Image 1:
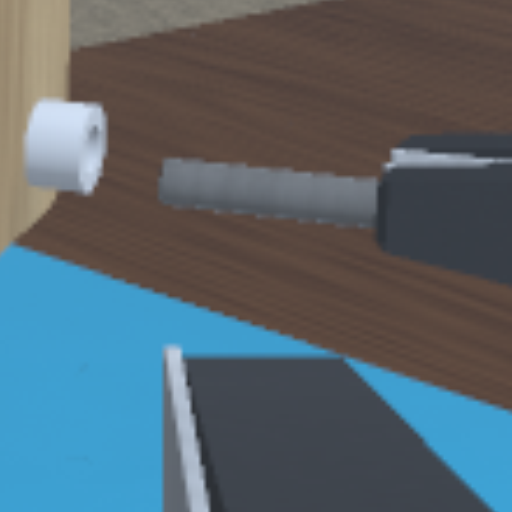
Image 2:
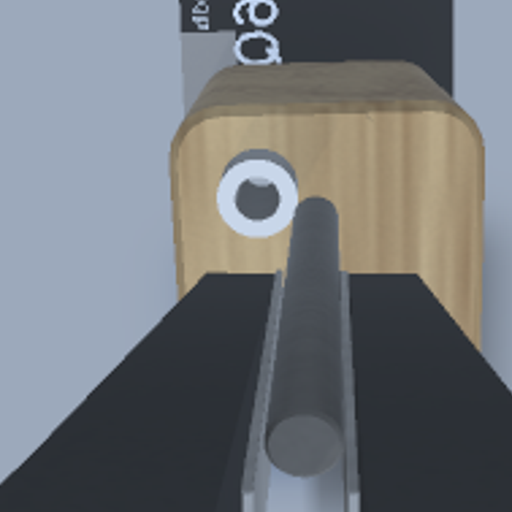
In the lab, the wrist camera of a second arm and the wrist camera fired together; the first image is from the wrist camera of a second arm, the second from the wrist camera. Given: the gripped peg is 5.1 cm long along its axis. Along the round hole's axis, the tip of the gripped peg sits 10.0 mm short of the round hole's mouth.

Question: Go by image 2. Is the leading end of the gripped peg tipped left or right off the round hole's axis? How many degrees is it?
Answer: right, 2 degrees
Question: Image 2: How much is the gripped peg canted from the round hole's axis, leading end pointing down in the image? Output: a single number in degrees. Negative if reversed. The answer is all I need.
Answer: 0
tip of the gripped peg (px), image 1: [163, 181]
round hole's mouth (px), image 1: [92, 149]
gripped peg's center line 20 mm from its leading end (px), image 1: [351, 201]
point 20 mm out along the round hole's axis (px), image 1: [270, 171]
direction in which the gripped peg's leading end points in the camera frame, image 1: [-0.96, -0.09, 0.26]
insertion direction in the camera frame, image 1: [-0.95, -0.10, 0.30]
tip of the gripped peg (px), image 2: [315, 217]
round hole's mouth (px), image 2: [257, 199]
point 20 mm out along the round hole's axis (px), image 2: [250, 249]
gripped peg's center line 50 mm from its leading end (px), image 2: [304, 439]
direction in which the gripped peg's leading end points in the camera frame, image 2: [0.00, -0.20, 0.98]
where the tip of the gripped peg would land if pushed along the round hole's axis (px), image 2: [314, 194]
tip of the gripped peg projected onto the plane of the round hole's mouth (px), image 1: [73, 169]
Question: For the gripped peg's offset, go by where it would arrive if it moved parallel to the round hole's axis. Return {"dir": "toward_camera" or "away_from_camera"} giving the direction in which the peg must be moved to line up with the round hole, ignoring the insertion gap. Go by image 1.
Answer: {"dir": "away_from_camera"}
